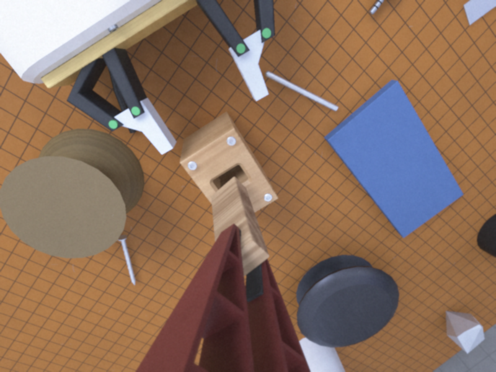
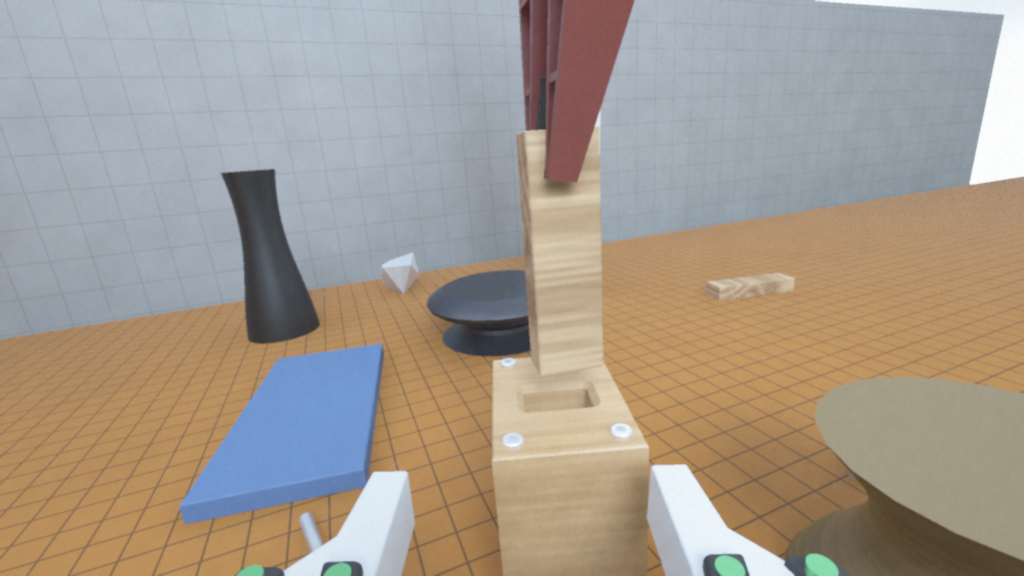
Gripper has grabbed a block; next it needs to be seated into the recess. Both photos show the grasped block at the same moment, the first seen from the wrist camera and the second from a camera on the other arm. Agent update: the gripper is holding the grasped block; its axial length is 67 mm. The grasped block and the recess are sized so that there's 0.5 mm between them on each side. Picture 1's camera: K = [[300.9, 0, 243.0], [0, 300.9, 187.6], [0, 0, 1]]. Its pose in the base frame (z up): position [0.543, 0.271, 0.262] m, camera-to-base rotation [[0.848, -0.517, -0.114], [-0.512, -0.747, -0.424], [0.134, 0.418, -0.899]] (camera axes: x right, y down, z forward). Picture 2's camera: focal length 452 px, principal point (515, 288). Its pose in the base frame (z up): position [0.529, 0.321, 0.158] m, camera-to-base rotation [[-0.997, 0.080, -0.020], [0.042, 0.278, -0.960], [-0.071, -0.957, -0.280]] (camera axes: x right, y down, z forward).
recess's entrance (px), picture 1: (230, 181)
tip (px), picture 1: (228, 192)
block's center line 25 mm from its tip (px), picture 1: (233, 212)
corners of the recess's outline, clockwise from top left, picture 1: (211, 182), (239, 165), (249, 180), (222, 196)
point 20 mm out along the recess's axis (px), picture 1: (234, 194)
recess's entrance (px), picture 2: (556, 395)
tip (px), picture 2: (566, 363)
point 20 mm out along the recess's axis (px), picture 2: (553, 334)
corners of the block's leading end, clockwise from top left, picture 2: (530, 360), (590, 350), (604, 366), (540, 376)
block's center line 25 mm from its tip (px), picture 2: (563, 284)
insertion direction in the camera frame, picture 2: [0.07, 0.96, 0.28]
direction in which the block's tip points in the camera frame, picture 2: [0.07, 0.96, 0.28]
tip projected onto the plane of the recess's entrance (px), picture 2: (567, 391)
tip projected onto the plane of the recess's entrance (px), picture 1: (227, 186)
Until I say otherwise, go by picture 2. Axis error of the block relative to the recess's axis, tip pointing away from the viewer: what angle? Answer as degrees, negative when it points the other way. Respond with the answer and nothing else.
0
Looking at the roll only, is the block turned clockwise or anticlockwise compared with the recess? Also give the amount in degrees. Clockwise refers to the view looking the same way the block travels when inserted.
10° anticlockwise
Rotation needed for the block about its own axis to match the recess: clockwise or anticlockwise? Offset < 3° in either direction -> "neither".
clockwise
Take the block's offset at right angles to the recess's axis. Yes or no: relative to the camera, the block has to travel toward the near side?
Yes
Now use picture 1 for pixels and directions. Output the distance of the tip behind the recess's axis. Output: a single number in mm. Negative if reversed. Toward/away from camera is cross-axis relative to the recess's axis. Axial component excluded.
2.8
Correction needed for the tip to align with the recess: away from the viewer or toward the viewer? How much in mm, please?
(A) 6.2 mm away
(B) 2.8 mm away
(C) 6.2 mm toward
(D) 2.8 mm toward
D
